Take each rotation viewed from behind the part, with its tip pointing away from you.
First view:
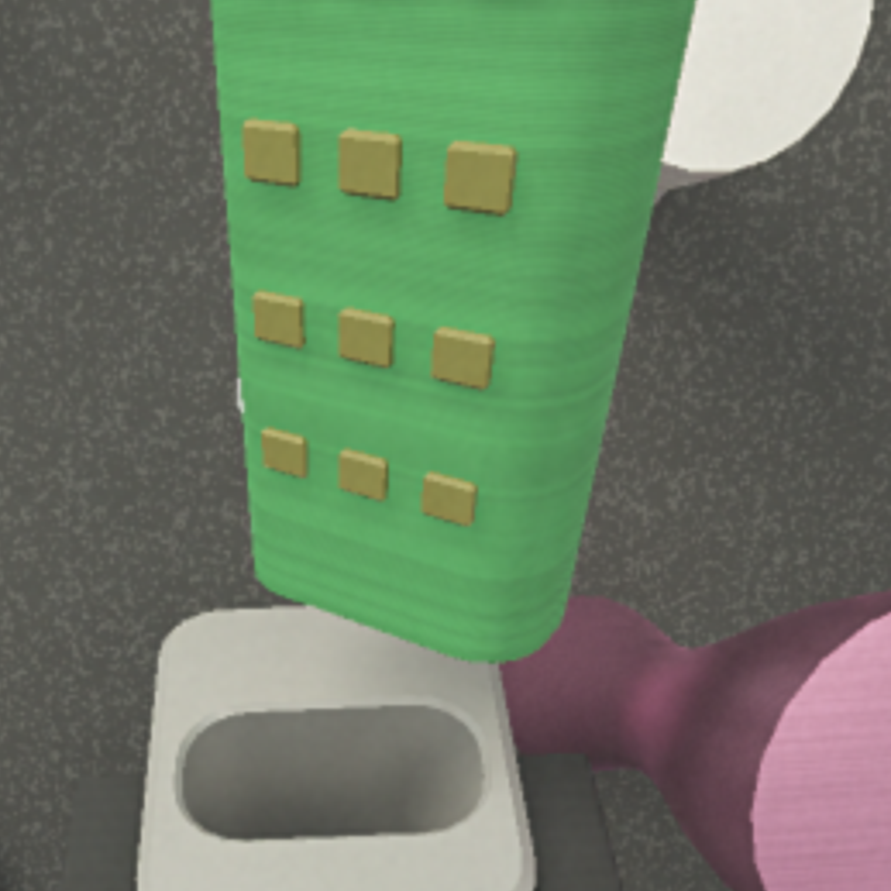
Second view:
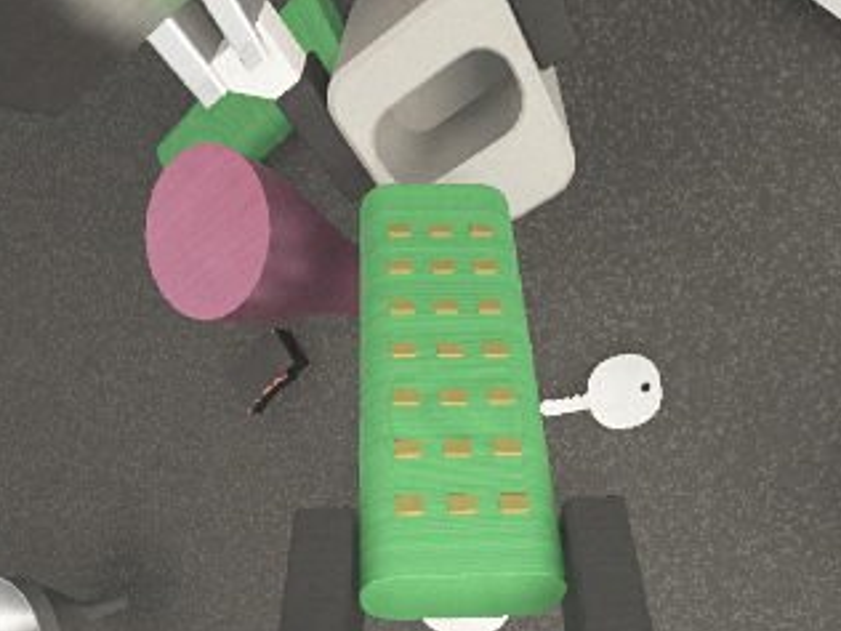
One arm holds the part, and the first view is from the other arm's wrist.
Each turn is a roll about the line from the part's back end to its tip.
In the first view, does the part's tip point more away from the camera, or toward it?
away
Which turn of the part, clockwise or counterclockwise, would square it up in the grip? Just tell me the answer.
counterclockwise
